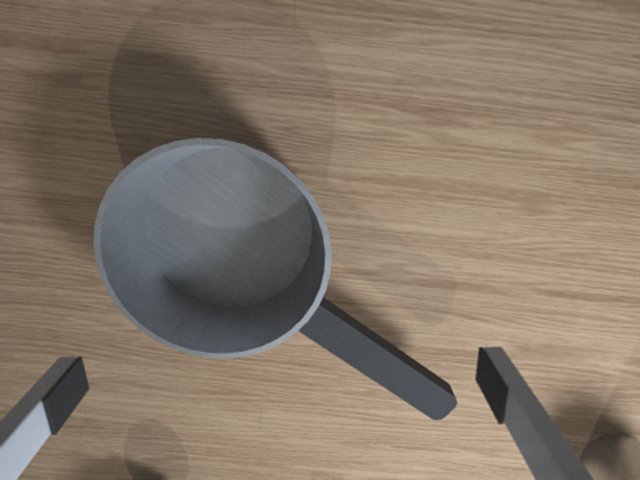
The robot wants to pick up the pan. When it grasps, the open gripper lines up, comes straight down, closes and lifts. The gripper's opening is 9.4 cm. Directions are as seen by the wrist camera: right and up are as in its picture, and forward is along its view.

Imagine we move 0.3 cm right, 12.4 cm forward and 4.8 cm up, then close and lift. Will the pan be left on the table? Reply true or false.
true
